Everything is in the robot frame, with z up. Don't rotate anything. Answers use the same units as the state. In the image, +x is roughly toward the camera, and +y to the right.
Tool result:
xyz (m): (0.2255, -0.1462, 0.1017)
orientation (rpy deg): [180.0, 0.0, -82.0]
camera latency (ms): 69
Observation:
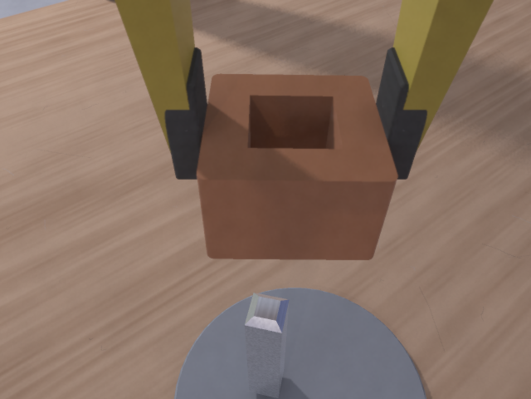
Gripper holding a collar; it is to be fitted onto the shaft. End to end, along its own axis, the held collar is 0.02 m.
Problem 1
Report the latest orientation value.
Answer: [180.0, 0.0, -82.0]
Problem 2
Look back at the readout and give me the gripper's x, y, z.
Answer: (0.2255, -0.1462, 0.1017)
